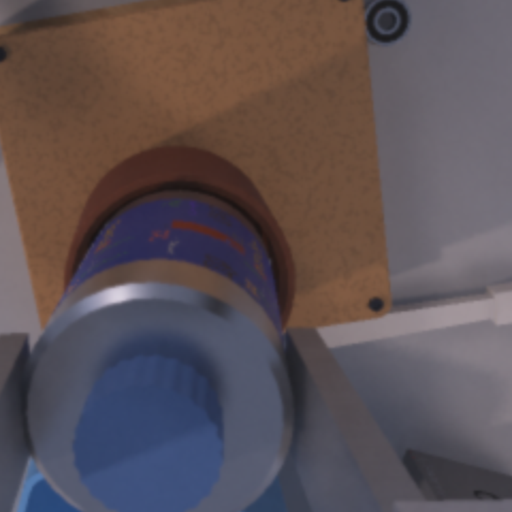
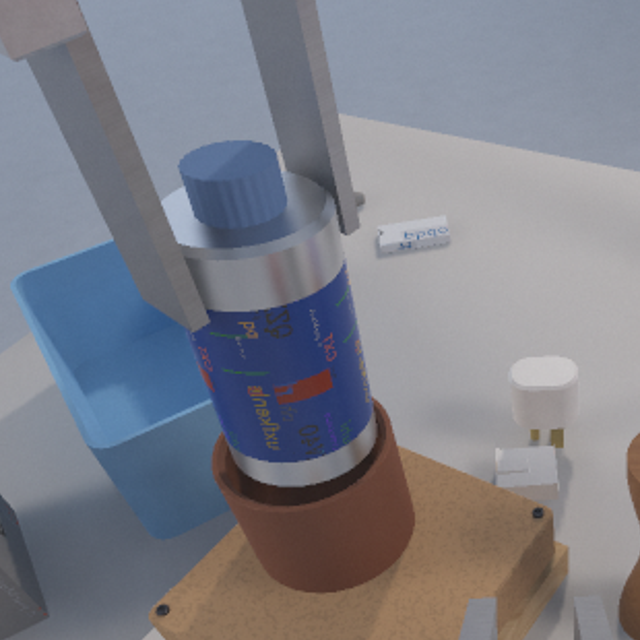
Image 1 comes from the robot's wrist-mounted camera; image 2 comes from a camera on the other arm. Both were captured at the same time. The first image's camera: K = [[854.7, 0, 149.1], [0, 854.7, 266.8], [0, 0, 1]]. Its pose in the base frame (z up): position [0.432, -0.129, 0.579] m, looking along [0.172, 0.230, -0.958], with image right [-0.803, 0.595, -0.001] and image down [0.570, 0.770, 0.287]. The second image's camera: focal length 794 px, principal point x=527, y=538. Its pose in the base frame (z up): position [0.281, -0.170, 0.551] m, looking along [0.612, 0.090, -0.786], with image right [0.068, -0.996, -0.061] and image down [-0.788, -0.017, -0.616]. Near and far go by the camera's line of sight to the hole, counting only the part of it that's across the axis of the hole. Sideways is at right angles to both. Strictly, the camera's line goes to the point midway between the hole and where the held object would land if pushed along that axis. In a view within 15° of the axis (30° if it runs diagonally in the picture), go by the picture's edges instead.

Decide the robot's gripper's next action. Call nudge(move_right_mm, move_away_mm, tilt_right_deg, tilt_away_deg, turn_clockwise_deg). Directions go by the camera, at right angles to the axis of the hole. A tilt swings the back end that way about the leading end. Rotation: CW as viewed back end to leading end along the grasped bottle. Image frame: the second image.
nudge(-1.6, 2.8, -4, -2, 0)
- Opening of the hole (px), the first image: x=179, y=287
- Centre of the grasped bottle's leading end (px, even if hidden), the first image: x=179, y=279
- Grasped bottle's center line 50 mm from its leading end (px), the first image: x=166, y=351
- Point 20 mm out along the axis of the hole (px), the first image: x=182, y=313
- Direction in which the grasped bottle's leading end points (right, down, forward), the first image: [0.09, -0.29, 0.95]
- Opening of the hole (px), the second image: x=302, y=442
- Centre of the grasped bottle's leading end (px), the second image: x=306, y=440
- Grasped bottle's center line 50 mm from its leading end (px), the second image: x=270, y=310
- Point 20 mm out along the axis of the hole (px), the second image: x=284, y=398
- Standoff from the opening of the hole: 2.6 mm
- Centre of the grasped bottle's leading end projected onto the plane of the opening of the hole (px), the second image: x=308, y=446
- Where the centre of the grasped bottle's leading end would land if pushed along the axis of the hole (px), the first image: x=178, y=276
